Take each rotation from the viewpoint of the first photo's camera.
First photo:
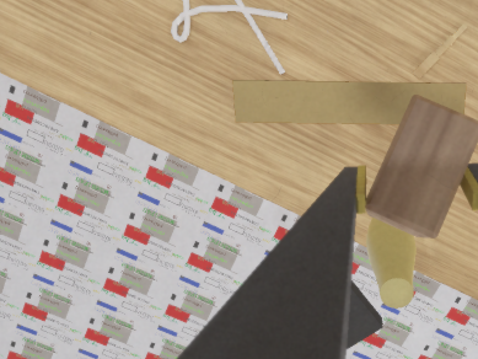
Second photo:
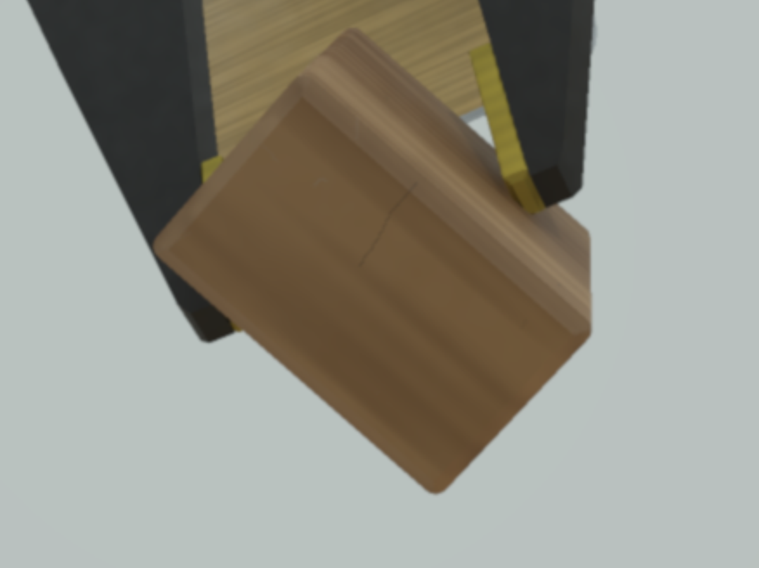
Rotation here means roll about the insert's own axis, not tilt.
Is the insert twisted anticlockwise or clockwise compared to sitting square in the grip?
Clockwise
